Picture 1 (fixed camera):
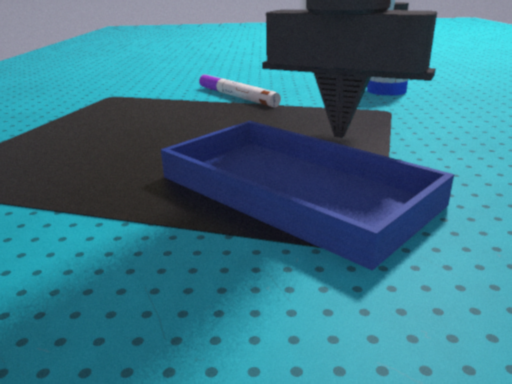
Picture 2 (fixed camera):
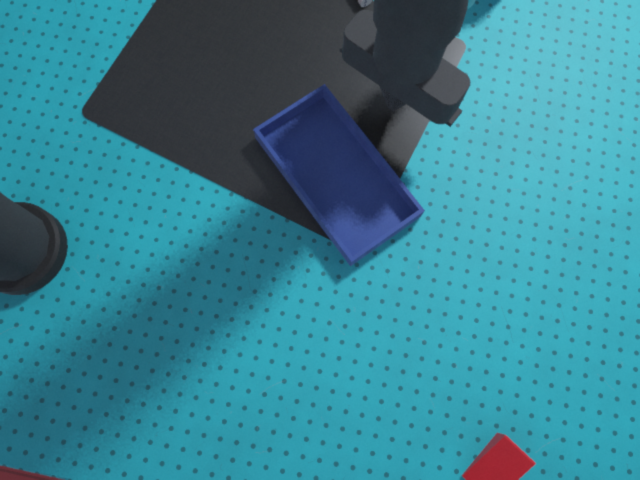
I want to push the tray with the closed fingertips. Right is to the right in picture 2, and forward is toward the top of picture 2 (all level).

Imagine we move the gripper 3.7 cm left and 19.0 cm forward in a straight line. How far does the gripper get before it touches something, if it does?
About 12.4 cm
